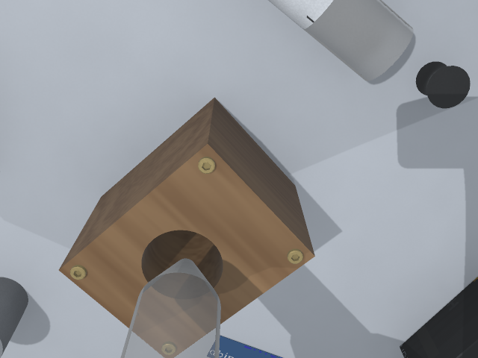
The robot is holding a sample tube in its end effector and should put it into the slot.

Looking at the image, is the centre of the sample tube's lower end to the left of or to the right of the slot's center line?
Right
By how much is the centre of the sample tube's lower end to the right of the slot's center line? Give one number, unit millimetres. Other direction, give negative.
1.4
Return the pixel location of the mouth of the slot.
[182, 265]
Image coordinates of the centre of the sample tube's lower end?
[185, 266]
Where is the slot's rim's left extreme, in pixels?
[141, 259]
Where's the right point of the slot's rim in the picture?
[222, 271]
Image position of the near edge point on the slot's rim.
[188, 230]
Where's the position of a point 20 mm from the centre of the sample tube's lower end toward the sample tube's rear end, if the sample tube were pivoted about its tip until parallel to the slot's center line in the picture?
[180, 298]
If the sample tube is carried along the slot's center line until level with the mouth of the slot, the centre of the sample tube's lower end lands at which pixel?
[185, 266]
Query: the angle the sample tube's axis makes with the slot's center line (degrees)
0.1
